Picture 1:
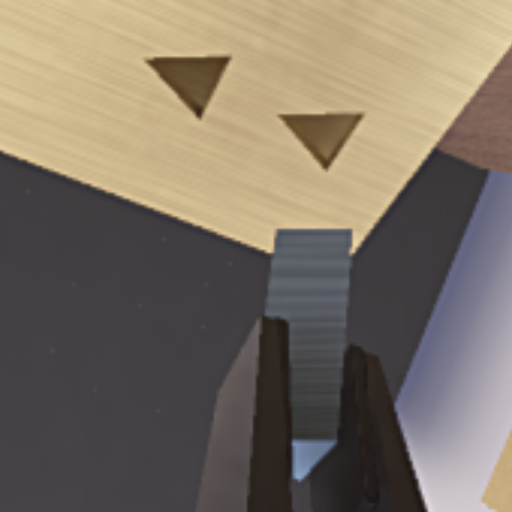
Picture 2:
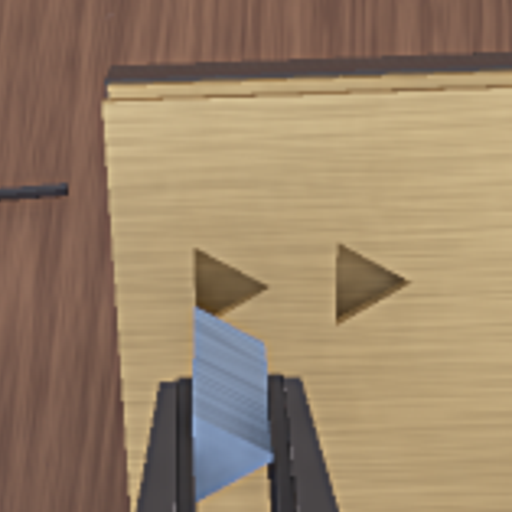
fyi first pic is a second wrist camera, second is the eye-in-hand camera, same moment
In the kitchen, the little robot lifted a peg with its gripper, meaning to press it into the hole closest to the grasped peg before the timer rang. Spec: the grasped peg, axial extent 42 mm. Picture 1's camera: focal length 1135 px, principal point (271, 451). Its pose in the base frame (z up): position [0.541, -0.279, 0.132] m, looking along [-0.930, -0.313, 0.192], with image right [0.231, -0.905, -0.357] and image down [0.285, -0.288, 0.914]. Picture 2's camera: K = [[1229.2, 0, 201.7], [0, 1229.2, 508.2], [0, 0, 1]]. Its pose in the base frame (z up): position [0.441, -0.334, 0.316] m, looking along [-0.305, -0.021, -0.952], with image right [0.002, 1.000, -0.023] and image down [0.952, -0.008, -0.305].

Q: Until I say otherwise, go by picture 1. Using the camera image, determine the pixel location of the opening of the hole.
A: (322, 133)
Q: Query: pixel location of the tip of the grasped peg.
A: (315, 244)
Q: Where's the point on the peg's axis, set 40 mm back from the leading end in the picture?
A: (296, 442)
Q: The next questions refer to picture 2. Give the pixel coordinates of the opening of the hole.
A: (220, 288)
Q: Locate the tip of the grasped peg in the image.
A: (218, 343)
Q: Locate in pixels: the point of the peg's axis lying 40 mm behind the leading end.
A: (222, 451)
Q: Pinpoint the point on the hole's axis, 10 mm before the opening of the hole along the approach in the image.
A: (221, 307)
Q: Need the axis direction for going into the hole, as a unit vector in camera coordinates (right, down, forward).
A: [0.00, -0.48, 0.88]
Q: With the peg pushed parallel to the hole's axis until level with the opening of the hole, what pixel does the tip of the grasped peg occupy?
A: (216, 290)
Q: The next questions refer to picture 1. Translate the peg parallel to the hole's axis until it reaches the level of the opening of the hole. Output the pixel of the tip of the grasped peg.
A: (326, 134)
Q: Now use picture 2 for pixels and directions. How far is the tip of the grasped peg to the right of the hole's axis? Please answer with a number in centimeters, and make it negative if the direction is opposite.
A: -0.07
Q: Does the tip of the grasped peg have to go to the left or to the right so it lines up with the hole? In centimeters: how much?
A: Right, 0.07 cm
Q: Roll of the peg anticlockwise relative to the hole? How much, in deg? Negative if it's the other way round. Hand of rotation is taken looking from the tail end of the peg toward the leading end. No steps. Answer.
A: 0
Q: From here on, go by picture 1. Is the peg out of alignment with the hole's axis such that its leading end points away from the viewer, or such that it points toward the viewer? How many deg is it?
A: 0°
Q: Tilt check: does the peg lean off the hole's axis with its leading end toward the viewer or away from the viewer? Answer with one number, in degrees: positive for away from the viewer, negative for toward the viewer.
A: 0
